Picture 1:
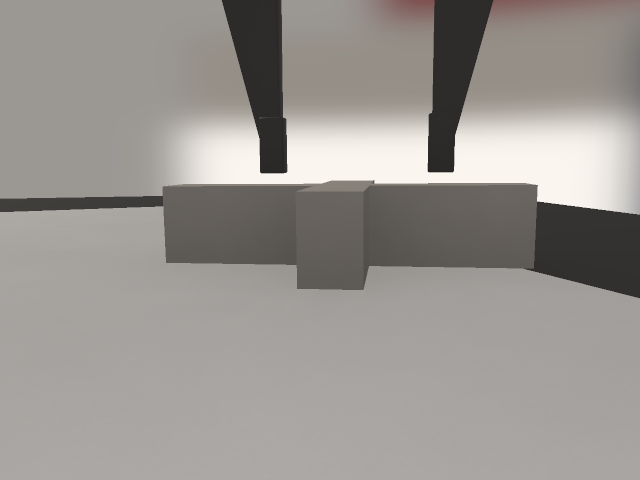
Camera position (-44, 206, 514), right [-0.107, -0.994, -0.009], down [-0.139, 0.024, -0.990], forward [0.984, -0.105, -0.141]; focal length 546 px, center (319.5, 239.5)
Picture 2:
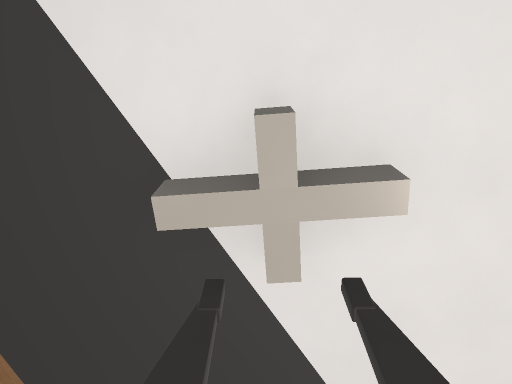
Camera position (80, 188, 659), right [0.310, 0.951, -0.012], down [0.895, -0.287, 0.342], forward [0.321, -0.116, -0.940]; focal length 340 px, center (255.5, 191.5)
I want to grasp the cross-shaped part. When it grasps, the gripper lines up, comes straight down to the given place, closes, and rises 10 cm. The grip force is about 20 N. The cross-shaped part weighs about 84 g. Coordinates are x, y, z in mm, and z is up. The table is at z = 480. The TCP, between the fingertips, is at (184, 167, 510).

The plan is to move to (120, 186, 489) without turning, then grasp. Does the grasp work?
Yes.

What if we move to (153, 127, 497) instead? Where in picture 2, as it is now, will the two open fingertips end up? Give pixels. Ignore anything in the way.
(138, 243) and (250, 242)

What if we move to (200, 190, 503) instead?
(276, 289) and (387, 288)

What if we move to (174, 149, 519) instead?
(180, 289) and (303, 288)

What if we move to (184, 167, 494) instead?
(227, 269) and (334, 267)

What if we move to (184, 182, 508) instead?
(253, 275) and (369, 274)

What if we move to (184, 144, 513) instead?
(182, 300) and (299, 299)
